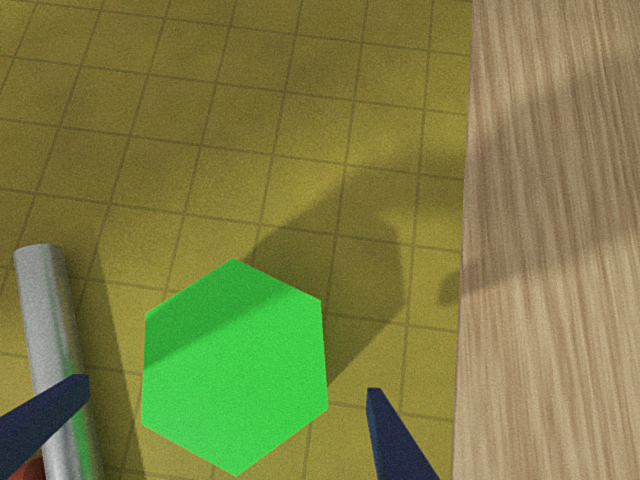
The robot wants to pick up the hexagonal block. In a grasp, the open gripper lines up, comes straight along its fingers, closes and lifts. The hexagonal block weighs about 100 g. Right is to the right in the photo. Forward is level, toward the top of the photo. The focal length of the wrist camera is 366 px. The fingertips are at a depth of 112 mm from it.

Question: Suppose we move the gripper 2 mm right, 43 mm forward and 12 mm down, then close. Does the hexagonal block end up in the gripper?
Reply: No

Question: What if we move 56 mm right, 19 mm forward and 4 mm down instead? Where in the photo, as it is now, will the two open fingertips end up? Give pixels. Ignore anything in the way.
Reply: (273, 324) and (531, 336)

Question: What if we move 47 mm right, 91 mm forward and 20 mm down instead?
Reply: (264, 148) and (465, 157)
